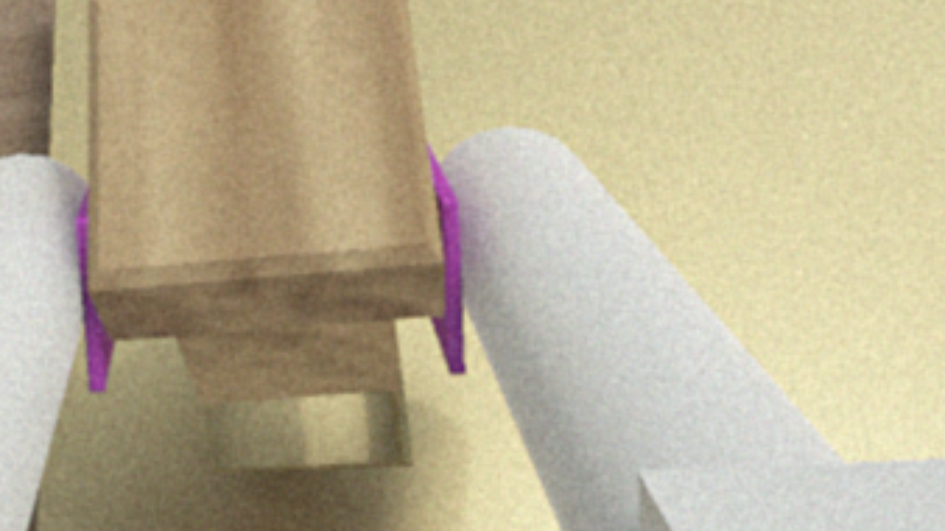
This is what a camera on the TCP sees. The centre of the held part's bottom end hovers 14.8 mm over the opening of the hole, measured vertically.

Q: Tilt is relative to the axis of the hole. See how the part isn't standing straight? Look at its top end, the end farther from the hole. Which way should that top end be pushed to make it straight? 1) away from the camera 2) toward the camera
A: 1
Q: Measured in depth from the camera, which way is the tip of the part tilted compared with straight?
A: Away from the camera
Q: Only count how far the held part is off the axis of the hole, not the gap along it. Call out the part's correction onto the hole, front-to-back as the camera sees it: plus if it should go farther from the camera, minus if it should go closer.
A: +0.7 mm
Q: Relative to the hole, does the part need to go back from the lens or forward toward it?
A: Back from the lens, 0.7 mm.
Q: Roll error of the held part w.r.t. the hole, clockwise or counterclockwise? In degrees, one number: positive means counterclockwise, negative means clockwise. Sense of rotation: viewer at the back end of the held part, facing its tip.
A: 0
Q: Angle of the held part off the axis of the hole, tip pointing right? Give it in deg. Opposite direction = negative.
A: 5
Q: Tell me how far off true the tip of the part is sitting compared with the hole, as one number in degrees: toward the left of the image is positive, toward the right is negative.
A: -5°
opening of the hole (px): (302, 373)
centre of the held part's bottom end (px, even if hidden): (294, 307)
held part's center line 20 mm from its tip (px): (272, 208)
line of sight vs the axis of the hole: 25°
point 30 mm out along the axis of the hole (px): (307, 210)
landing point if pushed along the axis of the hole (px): (292, 380)
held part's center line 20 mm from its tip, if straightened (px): (296, 186)
